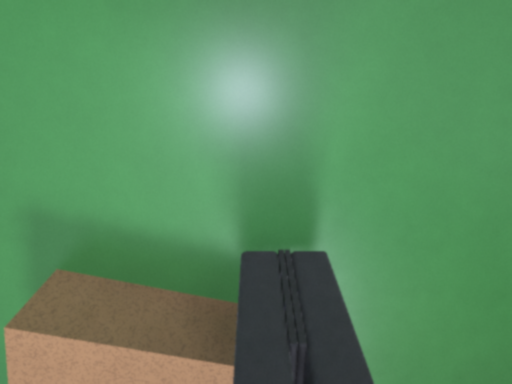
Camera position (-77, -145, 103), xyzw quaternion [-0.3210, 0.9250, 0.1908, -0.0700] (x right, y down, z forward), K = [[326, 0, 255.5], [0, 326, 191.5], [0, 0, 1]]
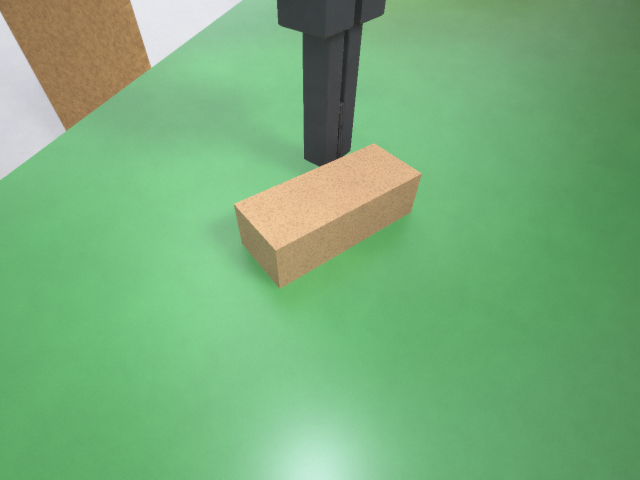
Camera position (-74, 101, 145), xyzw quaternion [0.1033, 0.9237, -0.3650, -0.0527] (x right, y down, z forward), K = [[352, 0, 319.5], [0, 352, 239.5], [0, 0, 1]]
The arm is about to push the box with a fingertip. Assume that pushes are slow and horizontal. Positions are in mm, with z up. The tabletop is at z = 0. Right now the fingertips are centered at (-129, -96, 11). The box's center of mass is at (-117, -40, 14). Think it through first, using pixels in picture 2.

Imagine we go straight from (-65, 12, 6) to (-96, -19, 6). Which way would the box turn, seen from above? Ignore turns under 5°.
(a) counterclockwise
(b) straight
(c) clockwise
Center of mass: (331, 208)
Path: (248, 313) to (302, 252)
The line of the push goes through the center of mass.
That leaves almost no lever to turn it.
Answer: b
